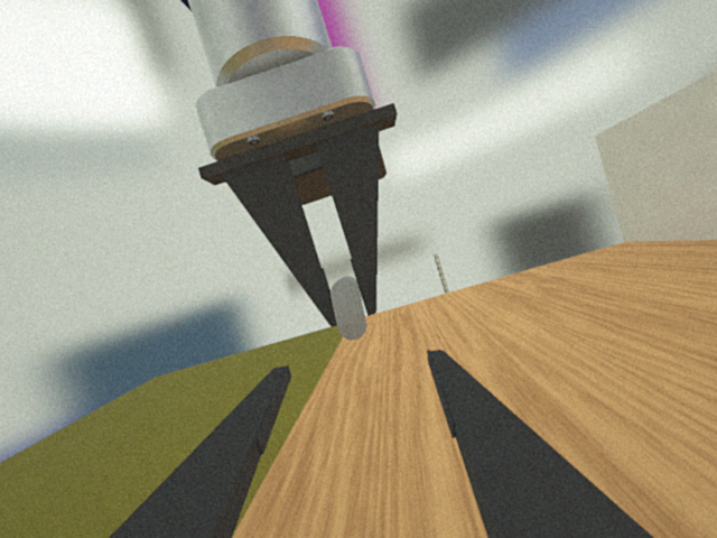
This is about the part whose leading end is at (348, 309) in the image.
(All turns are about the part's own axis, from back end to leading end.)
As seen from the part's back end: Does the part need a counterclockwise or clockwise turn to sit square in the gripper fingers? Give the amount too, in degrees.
Clockwise, 5 degrees
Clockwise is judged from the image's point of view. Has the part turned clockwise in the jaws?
Yes
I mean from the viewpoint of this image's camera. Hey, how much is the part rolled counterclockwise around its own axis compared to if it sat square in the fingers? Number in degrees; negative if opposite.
-5
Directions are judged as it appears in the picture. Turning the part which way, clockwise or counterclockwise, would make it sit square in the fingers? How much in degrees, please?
Counterclockwise, 5 degrees
